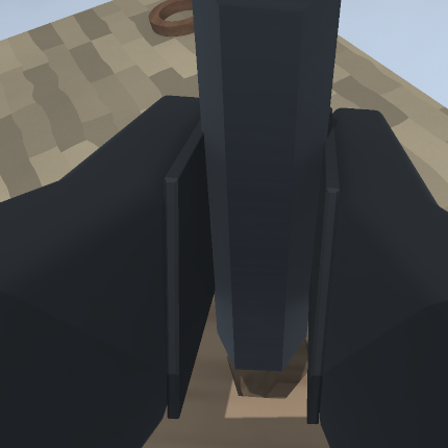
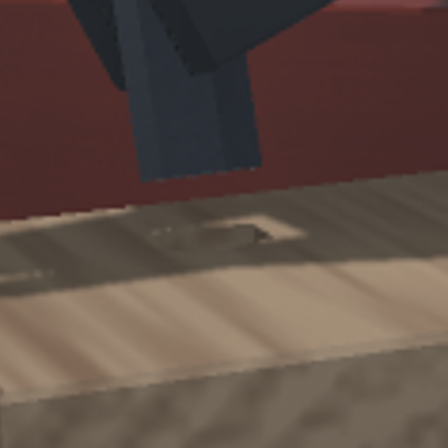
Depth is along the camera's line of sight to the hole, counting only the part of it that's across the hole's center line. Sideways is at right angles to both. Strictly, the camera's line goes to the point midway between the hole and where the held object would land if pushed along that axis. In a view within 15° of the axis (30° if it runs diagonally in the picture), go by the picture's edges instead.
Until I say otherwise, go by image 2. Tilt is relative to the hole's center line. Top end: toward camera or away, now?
away
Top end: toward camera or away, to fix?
toward
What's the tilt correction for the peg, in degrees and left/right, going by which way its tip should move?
4° left
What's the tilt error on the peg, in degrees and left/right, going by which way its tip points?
4° right
